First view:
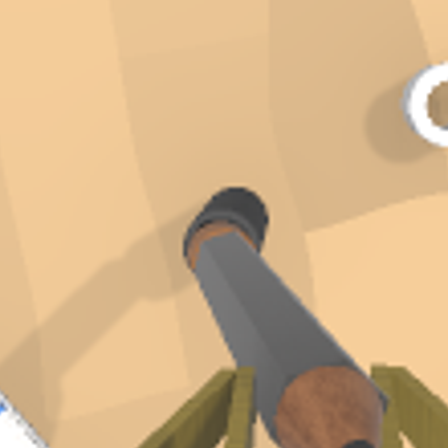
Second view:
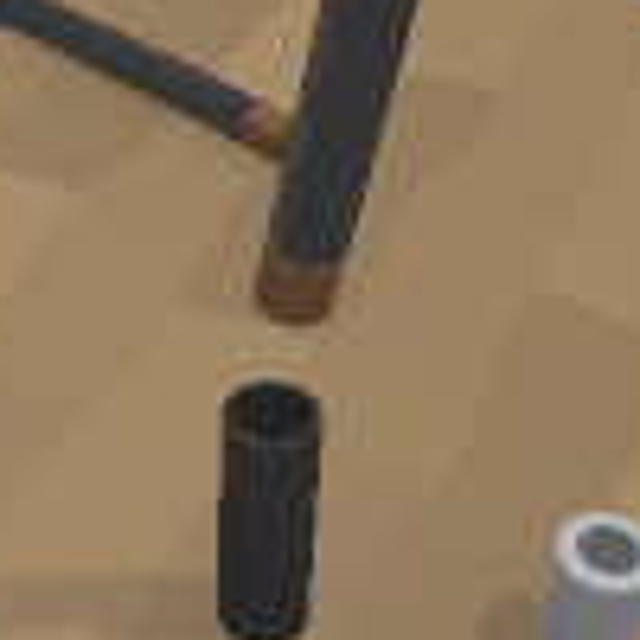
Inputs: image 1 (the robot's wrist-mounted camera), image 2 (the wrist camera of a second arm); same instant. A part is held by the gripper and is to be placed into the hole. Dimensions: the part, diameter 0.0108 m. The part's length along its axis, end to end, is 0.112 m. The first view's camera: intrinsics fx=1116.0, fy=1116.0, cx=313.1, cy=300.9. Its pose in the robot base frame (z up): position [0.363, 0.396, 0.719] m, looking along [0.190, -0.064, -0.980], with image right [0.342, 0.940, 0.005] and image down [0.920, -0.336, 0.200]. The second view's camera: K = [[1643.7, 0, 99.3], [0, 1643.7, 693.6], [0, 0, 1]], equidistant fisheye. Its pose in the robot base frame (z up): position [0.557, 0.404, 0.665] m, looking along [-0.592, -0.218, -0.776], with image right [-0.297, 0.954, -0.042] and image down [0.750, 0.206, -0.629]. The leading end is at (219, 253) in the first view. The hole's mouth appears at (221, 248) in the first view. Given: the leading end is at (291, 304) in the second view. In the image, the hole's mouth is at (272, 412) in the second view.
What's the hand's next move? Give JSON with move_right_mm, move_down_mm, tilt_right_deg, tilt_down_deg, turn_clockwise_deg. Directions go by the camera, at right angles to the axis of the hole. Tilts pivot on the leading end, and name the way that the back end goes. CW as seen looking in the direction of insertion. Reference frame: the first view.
{"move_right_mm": -1.0, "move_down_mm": 2.0, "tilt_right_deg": -10, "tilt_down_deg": 1, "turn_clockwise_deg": 0}
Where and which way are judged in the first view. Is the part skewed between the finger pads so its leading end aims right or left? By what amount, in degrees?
10° left
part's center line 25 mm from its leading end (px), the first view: (235, 277)
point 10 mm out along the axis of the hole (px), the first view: (217, 256)
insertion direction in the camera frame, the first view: [0.00, -0.20, 0.98]
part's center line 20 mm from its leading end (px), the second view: (321, 189)
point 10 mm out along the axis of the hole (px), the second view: (274, 356)
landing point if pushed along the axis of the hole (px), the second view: (286, 407)
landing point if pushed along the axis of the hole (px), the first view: (227, 237)
